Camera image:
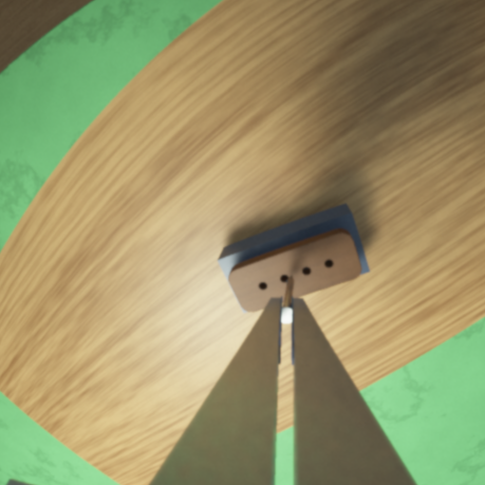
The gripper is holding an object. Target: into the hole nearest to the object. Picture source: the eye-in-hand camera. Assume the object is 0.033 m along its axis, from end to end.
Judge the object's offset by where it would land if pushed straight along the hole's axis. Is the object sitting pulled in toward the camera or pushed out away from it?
Pulled in toward the camera, 2 mm.
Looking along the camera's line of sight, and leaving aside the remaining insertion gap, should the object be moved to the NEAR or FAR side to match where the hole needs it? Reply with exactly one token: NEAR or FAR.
FAR
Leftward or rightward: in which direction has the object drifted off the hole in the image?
Rightward
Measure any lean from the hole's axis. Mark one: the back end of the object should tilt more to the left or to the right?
right
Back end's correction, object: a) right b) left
a
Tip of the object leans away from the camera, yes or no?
No
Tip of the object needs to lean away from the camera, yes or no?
Yes
